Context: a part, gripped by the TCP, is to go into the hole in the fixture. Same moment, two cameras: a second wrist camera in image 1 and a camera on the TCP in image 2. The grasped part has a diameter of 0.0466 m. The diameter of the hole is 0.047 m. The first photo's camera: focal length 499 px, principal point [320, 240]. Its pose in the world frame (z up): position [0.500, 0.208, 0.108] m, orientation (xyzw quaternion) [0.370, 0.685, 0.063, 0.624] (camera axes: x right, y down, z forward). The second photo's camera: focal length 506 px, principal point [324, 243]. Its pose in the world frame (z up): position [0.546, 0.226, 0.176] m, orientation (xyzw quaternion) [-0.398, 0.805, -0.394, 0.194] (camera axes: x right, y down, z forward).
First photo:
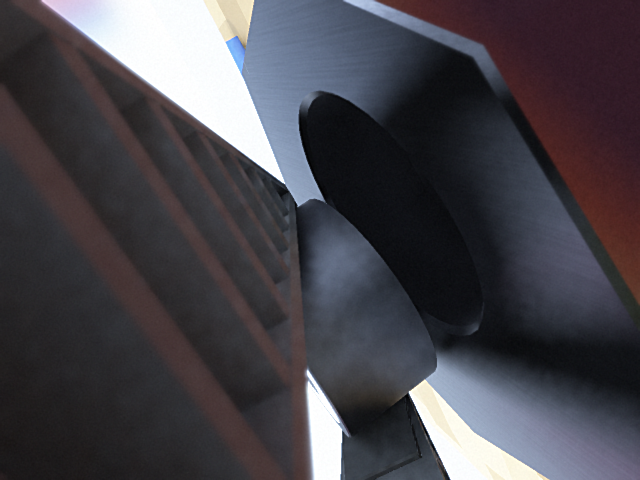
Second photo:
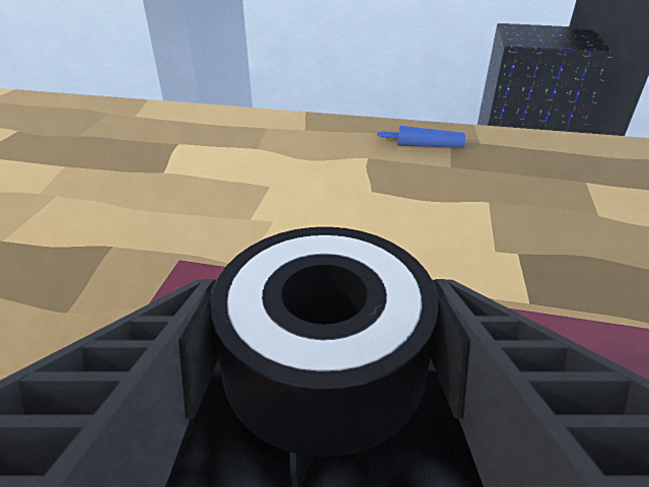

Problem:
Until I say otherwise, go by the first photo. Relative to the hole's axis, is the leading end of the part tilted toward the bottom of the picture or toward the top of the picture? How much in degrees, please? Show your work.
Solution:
Leading end at [365, 286]
10 mm back along its center line: [329, 312]
If it were straight, that would be at [329, 312]
The difference has a component of 0.0 px toward the top of the picture
At about 4.57 px/mm, that's 0.0 / 4.57 = 0.0 mm
Its rear end leans asin(0.0 / 10) = 0° that way
So: 0°

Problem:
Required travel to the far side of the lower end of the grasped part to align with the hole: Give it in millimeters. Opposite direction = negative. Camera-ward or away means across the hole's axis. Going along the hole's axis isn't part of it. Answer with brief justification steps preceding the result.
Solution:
The first photo: leading end at [365, 286], hole at [378, 219]
The second photo: leading end at [324, 362], hole at [412, 456]
Let g be the gap along the axis, d the offset away from the first photo's camera, and s the offset downward in the first photo
s ≈ 9.2 mm
In the first photo it looks 11.0 mm out along the axis: 0.94 g + 0.33 d - 0.02 s = 11.0
In the second photo it looks -23.5 mm across the axis (right is positive): -0.62 d - 0.79 s = -23.5
Solving: g = 2.7 mm, d = 26.2 mm
So: -26.2
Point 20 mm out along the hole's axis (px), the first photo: [285, 284]
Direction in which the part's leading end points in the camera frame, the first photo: [0.81, -0.55, 0.21]
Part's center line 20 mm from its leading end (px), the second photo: [324, 299]
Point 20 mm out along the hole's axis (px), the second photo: [424, 396]
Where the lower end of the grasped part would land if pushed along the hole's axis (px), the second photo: [324, 369]
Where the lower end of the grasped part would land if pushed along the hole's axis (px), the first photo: [374, 280]
